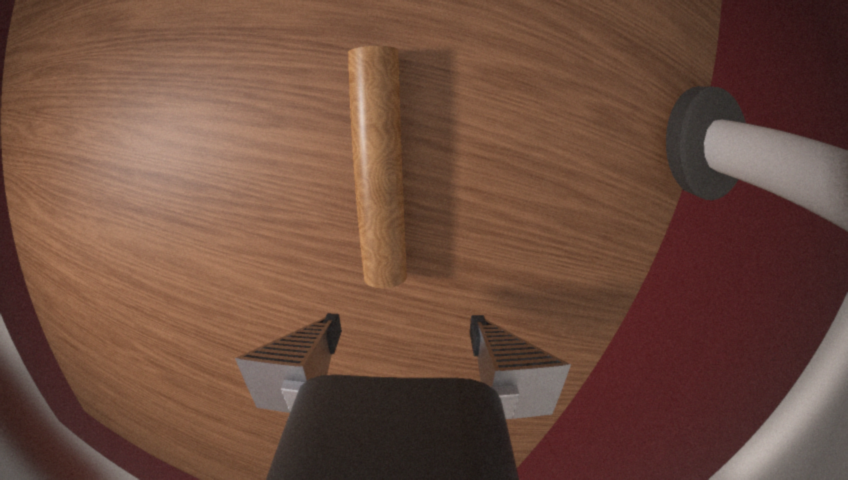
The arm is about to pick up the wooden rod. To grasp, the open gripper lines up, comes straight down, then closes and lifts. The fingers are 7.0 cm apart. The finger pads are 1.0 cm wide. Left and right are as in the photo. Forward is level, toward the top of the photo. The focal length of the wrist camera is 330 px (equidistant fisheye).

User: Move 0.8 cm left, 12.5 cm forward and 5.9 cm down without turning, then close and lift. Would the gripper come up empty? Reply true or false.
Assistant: false

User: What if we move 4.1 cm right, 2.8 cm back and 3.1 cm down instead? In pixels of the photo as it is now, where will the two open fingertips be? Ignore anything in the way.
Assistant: (417, 329) and (521, 327)

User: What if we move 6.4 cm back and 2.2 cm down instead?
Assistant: (359, 376) and (459, 378)

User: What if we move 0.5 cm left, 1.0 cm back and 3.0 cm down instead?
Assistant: (345, 307) and (455, 309)

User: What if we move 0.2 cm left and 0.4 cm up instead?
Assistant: (335, 326) and (466, 328)

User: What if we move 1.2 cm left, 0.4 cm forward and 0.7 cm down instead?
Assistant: (321, 309) and (447, 311)

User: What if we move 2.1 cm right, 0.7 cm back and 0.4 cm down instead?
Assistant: (380, 328) and (504, 327)

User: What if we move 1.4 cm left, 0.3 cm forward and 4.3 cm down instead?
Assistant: (334, 279) and (440, 281)

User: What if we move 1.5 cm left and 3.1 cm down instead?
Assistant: (327, 293) and (439, 294)
